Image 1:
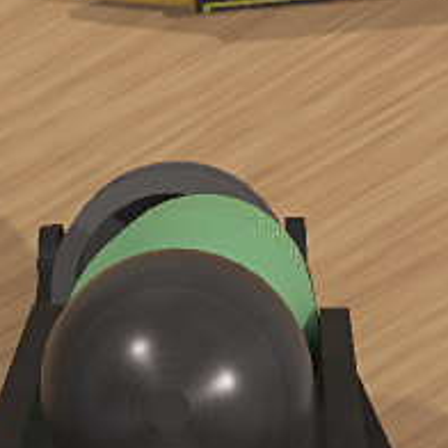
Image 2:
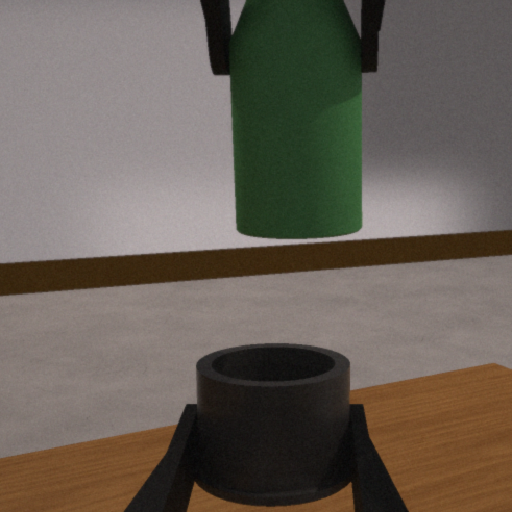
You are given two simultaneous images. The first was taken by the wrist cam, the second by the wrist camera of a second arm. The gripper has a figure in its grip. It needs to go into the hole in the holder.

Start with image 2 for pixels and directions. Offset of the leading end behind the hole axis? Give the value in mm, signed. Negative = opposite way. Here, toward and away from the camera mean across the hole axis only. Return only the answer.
0.1

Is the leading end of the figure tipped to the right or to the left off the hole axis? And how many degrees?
right, 1°

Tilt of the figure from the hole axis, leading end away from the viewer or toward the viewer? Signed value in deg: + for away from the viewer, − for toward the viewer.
2

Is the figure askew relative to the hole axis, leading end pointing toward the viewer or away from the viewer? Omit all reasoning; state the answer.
away
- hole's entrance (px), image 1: x=169, y=288
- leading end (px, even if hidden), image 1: x=205, y=301
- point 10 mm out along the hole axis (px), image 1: x=166, y=293
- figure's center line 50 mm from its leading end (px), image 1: x=185, y=358
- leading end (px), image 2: x=299, y=229
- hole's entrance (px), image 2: x=273, y=362
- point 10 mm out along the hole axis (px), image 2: x=273, y=319
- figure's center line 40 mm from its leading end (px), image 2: x=295, y=37
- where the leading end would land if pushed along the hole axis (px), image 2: x=299, y=362
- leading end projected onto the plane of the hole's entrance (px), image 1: x=209, y=285

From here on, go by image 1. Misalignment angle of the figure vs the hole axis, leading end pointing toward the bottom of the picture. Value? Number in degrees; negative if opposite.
-2

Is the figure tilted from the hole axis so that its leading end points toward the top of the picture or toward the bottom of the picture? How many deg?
up, 2°
